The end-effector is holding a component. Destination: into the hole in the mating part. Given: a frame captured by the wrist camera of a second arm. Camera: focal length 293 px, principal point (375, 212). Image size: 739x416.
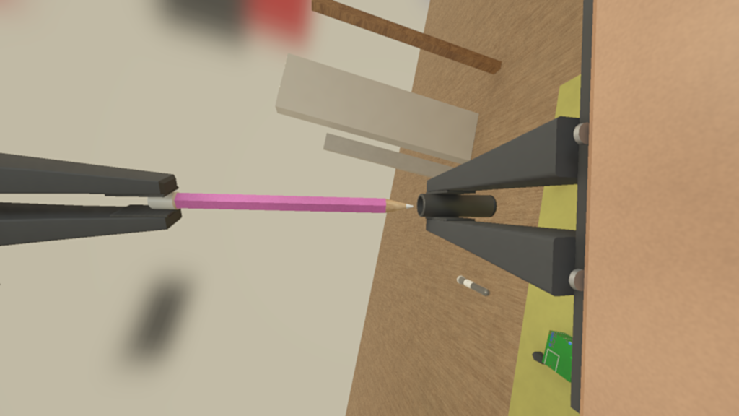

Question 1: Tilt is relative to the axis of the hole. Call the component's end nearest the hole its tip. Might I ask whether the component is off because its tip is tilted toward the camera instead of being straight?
Yes
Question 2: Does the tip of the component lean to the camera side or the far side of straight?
It leans to the camera side, by 7°.
